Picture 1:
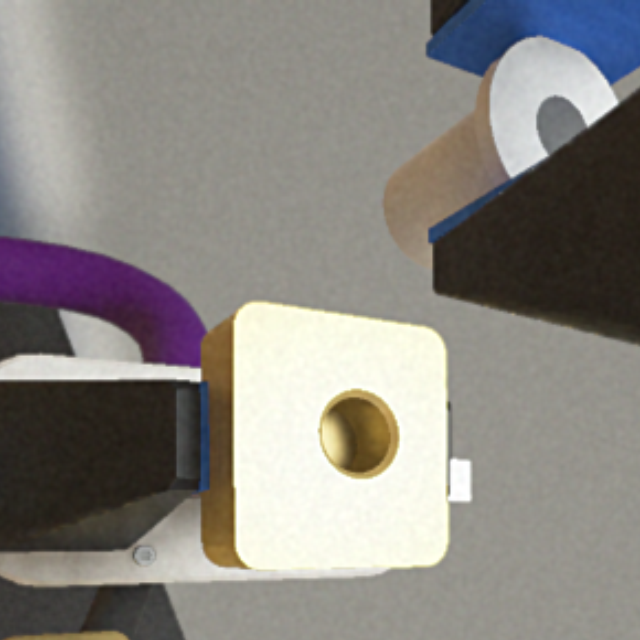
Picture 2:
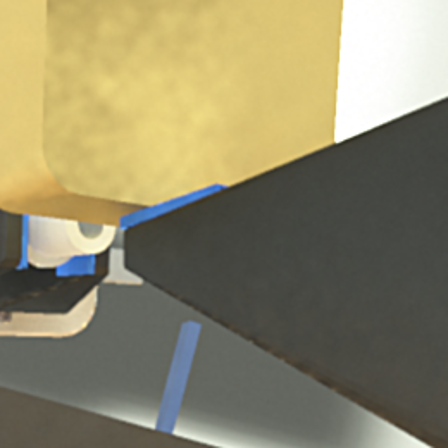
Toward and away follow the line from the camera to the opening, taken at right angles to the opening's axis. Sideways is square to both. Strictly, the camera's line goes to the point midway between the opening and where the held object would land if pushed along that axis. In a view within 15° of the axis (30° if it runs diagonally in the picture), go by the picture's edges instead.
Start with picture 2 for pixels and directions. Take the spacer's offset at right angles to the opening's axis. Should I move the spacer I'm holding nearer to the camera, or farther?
I should move it nearer.
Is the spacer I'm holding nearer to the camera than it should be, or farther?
It's farther than it should be.
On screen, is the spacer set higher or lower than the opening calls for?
lower
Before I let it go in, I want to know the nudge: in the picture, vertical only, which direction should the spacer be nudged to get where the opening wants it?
Up
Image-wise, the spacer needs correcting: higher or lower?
Higher
